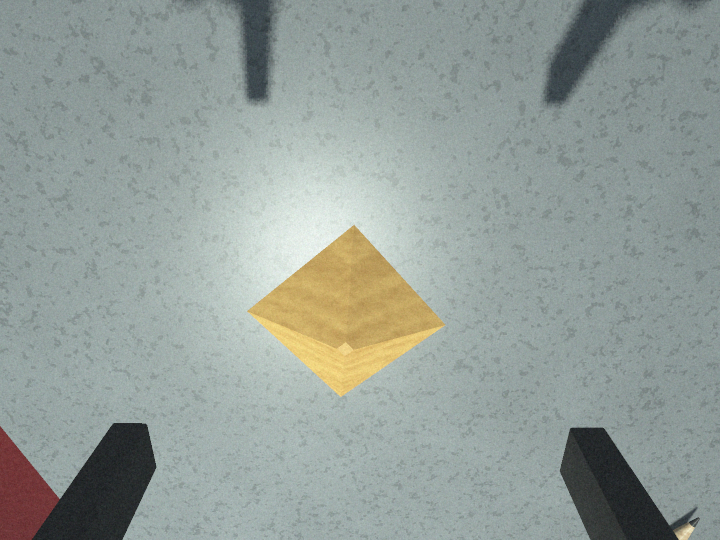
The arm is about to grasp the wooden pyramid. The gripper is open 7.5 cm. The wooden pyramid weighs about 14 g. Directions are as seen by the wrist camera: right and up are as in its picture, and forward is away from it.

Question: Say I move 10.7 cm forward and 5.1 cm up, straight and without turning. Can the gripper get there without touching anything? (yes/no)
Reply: no
